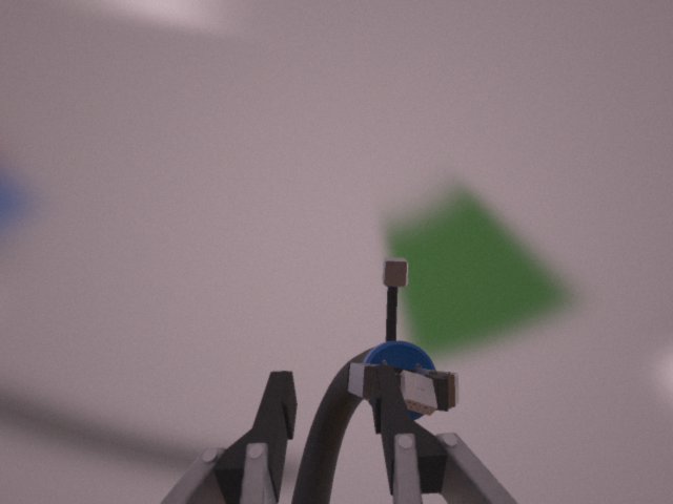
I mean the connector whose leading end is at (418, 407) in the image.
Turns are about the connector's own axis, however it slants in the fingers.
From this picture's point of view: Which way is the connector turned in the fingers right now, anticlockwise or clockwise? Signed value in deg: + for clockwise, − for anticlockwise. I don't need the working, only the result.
+16
